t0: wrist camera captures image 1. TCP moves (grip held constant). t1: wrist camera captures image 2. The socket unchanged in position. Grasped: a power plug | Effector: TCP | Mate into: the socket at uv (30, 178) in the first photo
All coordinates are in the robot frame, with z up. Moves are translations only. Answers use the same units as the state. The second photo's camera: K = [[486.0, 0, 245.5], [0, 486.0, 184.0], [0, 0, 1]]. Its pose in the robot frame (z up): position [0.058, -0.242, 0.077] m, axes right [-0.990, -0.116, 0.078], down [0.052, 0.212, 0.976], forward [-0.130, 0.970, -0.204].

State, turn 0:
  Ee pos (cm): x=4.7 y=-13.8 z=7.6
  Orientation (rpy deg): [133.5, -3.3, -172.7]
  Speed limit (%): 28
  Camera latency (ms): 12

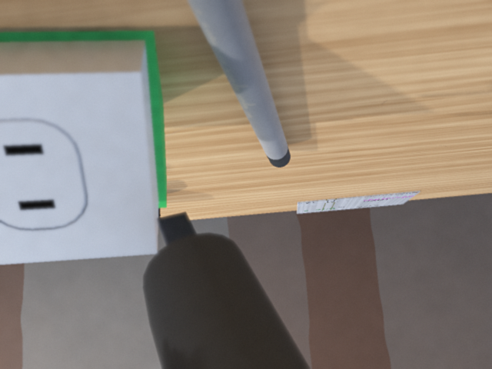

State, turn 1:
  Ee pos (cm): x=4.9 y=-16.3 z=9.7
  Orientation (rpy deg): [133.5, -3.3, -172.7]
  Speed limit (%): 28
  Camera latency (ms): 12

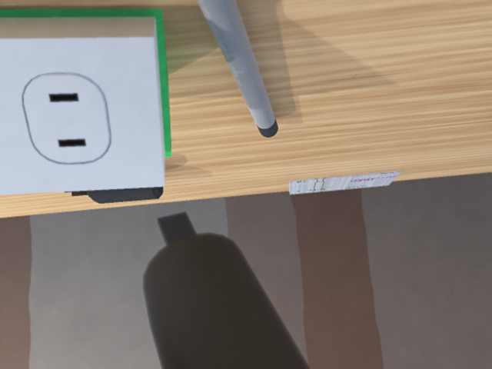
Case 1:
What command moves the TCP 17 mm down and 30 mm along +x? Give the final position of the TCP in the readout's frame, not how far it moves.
x=7.9 y=-16.3 z=8.0
